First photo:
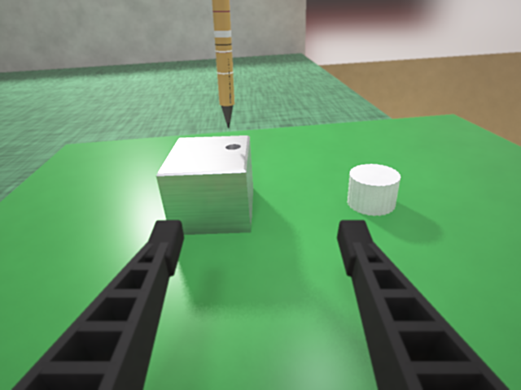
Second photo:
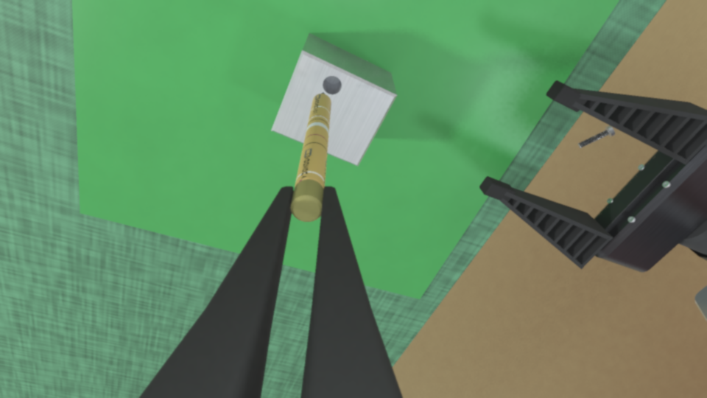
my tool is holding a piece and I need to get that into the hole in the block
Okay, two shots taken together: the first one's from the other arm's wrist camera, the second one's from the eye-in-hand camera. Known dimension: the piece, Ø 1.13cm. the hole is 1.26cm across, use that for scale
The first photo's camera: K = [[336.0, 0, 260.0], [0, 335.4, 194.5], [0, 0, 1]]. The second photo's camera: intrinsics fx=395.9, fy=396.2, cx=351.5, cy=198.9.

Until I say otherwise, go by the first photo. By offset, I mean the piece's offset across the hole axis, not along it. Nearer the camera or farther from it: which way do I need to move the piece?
Nearer the camera.
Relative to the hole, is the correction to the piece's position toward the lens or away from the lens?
Toward the lens
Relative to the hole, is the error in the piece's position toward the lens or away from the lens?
Away from the lens
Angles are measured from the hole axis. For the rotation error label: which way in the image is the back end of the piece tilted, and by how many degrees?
Right, 2°
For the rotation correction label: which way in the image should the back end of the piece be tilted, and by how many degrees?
Left, 2°
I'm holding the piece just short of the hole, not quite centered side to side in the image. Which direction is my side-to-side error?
Leftward.
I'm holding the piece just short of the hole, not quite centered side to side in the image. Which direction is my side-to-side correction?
Rightward.
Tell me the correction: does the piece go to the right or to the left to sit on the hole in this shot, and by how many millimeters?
To the right, 2.0 millimeters
